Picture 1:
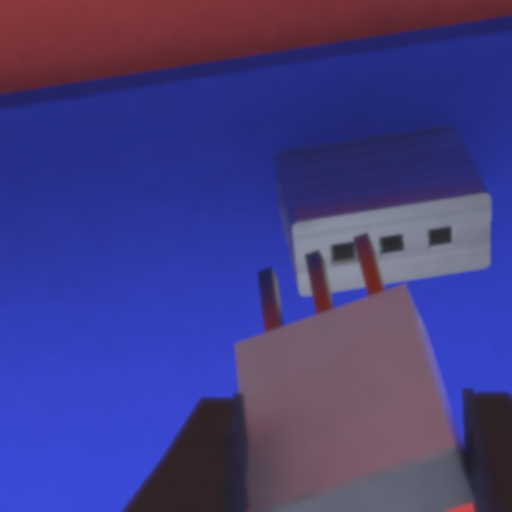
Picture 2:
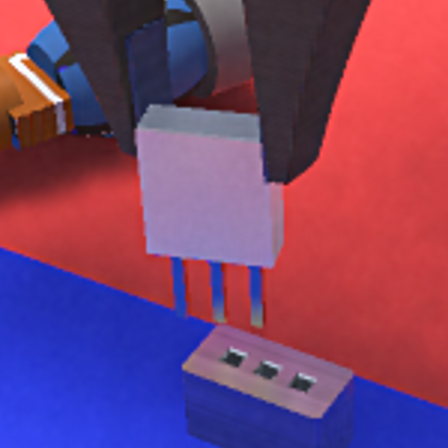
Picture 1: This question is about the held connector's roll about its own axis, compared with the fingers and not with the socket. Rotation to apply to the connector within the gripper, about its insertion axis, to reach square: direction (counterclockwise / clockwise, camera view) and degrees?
clockwise, 16.9°

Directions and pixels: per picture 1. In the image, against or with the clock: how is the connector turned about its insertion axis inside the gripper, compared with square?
against the clock

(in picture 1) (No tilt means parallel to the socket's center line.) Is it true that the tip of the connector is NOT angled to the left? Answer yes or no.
yes

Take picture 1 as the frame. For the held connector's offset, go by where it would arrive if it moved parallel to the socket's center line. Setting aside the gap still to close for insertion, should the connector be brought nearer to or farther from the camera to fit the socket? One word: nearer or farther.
farther

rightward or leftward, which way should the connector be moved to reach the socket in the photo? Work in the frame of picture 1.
rightward

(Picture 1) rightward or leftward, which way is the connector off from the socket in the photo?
leftward

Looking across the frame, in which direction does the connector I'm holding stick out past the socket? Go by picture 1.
To the left.

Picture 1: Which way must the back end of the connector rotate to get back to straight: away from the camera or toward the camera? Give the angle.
Away from the camera, 4.6°

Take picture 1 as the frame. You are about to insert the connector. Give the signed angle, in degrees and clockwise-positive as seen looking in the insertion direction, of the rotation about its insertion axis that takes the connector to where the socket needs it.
+15.9°

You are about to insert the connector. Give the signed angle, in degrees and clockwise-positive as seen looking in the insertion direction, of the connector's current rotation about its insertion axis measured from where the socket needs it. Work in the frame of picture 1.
-15.9°

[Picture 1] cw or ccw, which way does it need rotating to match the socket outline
cw
